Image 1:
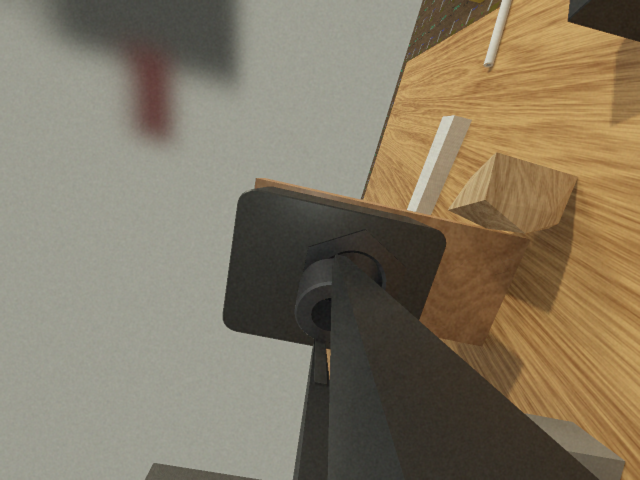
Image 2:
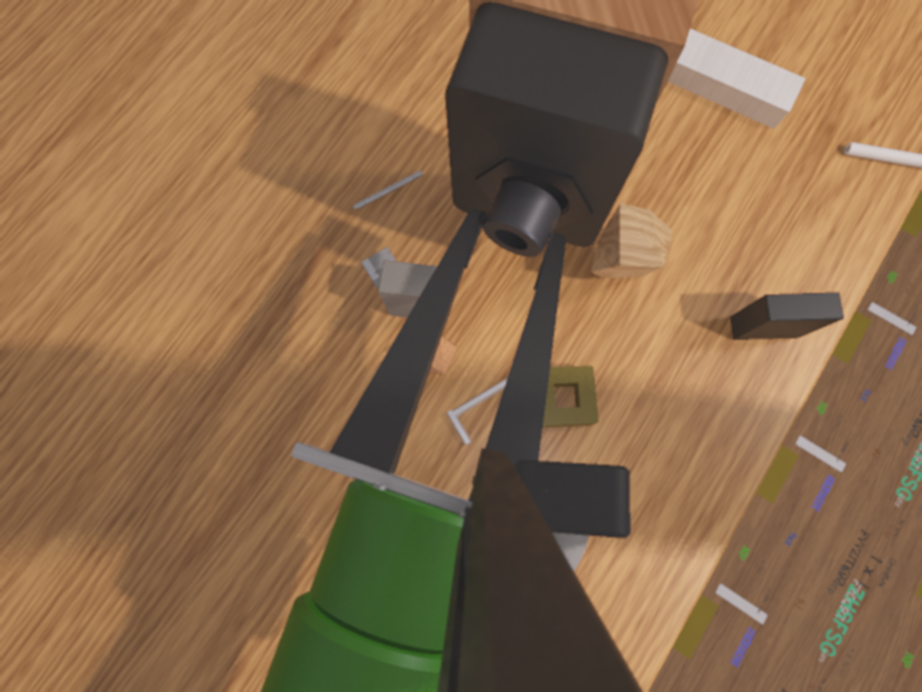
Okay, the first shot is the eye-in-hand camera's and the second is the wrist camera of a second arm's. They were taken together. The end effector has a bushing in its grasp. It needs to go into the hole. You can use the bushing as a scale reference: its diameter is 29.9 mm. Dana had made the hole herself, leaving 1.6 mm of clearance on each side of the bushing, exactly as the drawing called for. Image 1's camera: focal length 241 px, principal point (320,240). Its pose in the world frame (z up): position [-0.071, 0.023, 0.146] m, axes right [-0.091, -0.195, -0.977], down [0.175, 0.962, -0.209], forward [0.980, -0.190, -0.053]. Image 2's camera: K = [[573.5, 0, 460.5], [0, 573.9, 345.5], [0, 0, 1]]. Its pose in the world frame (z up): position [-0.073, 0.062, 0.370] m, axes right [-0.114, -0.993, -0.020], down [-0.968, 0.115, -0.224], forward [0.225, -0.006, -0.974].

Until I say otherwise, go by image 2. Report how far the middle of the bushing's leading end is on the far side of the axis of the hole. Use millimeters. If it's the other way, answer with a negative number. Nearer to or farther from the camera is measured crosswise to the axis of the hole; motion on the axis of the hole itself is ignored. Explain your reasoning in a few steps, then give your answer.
Image 2: leading end at (530,201), hole at (532,197)
Image 1: leading end at (330,286), hole at (351,284)
Let g be the gap along the axis, d the offset away from image 2's camera, and s the offset to the right in image 2
s ≈ -0.6 mm
In image 2 it looks 1.8 mm out along the axis: 0.88 g + 0.47 d = 1.8
In image 1 it looks -9.7 mm across the axis (right is positive): 0.84 d + 0.54 s = -9.7
Solving: g = 8.0 mm, d = -11.2 mm
Answer: -11.2

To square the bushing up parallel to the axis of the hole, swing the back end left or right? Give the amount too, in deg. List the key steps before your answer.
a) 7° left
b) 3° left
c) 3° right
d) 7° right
Leading end at (530,201)
20 mm back along its center line: (511,238)
If it were straight, that would be at (517,240)
The difference has a component of 5.6 px left
At about 2.23 px/mm, that's 5.6 / 2.23 = 2.5 mm
Its back end leans asin(2.5 / 20) = 7° that way, so its leading end points right
Answer: d
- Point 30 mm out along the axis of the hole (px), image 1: (360,316)
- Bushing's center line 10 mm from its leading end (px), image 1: (330,299)
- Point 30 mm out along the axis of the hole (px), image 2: (514,254)
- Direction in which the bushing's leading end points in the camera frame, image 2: [0.43, -0.88, 0.19]
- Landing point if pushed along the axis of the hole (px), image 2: (535,186)
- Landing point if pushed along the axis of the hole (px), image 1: (329,280)

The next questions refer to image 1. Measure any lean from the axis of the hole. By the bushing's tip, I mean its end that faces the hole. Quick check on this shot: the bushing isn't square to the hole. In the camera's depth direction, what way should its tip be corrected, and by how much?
Away from the camera, 7°

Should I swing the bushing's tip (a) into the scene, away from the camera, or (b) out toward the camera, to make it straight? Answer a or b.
a
